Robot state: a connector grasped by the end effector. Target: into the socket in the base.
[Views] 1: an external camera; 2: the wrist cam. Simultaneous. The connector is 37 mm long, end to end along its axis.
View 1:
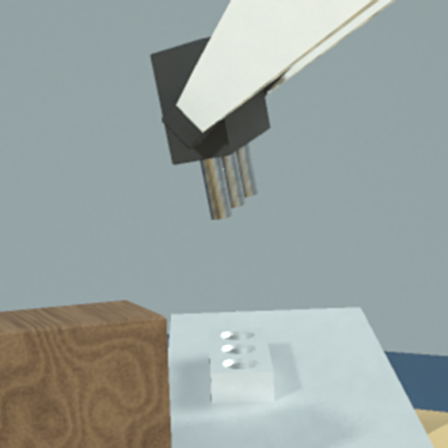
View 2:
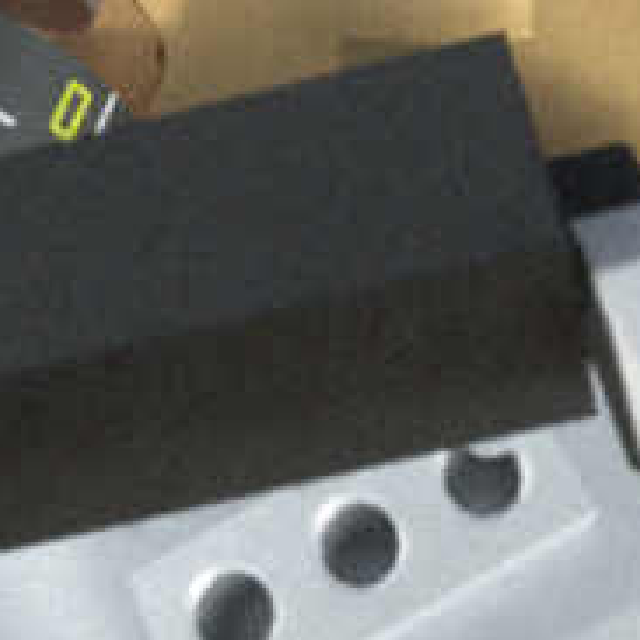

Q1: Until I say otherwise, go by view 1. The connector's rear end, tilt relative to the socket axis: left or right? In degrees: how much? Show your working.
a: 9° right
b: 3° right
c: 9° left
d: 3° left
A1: Leading end at (235, 205)
30 mm back along its center line: (209, 70)
If it were straight, that would be at (232, 67)
The difference has a component of 22.4 px left
At about 4.61 px/mm, that's 22.4 / 4.61 = 4.9 mm
Its rear end leans asin(4.9 / 30) = 9° that way, so its leading end points right
Answer: c

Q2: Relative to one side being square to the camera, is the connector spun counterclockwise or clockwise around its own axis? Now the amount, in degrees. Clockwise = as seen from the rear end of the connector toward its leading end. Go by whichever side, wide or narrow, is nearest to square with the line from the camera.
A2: Clockwise, 16°

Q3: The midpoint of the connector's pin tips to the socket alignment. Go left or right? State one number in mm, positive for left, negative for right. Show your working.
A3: Leading end at (235, 205), socket at (239, 349)
Gap along the axis ≈ 33.4 mm
Pushed straight in, it lands at (239, 348)
Its miss has a component of 0.0 px left
Scale that way ≈ 4.29 px/mm
Offset = 0.0 / 4.29 = 0.0 mm
Answer: 0.0

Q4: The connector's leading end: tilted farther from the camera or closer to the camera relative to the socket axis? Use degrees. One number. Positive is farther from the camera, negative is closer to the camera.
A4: 0

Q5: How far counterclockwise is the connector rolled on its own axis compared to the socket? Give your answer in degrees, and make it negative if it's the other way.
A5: -16
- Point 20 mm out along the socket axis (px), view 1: (237, 264)
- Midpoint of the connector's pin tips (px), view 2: (316, 461)
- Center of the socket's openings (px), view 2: (358, 542)
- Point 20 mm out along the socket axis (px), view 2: (333, 499)
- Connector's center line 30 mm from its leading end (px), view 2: (217, 268)
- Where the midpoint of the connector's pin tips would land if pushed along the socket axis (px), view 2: (362, 540)
